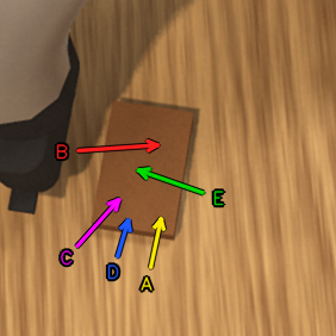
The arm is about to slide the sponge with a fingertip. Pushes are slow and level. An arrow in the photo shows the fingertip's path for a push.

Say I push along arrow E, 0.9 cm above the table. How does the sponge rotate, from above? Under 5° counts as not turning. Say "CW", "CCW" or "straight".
straight
